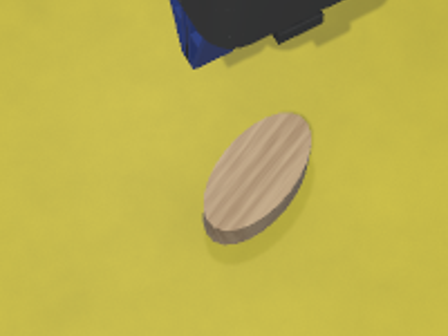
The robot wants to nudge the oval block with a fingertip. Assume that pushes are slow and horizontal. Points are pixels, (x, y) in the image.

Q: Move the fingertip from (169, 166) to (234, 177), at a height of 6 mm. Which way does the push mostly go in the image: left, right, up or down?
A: right

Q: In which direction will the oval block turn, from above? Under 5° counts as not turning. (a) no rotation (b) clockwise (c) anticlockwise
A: a
